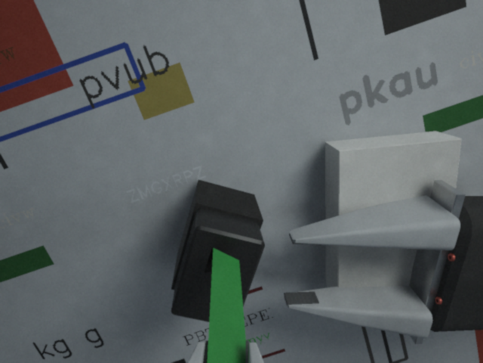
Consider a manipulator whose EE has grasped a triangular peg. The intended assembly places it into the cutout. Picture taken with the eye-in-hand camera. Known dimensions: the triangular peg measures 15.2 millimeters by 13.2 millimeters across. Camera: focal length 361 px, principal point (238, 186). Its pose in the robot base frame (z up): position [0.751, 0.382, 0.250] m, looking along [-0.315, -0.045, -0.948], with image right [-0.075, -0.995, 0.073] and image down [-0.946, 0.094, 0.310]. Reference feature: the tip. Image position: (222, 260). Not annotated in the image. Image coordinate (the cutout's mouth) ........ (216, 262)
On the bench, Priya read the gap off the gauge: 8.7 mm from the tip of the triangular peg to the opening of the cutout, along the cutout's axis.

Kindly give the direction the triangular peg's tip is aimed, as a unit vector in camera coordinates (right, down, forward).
[-0.04, -0.31, 0.95]

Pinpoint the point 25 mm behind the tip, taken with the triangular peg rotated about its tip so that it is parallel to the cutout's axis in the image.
(223, 288)

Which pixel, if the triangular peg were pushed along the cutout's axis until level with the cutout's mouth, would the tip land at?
(221, 252)

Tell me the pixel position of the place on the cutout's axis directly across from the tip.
(216, 270)

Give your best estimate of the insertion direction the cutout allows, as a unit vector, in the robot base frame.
[0.00, 0.00, -1.00]

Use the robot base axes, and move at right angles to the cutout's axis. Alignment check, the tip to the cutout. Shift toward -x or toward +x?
-x

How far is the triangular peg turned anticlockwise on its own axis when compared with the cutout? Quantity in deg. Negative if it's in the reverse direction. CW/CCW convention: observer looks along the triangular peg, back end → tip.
+17

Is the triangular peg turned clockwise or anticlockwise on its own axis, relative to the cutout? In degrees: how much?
17 degrees anticlockwise

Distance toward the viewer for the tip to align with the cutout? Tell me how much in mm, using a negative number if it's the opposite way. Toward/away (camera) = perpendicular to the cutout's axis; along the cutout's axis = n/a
-5.7

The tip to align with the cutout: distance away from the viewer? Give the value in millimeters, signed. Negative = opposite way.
+5.7

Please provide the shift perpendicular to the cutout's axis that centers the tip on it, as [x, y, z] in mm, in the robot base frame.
[-5.5, 3.4, 0.0]

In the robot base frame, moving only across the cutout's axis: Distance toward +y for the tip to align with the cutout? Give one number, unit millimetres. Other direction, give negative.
+3.4

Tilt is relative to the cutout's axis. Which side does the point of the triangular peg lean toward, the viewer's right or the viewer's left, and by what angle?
The viewer's right, 2°

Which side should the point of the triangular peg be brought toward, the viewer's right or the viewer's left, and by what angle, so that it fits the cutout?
The viewer's left, 2°

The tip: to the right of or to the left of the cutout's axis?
right

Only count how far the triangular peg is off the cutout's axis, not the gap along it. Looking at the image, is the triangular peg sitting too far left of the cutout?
No

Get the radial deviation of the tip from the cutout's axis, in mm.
6.5
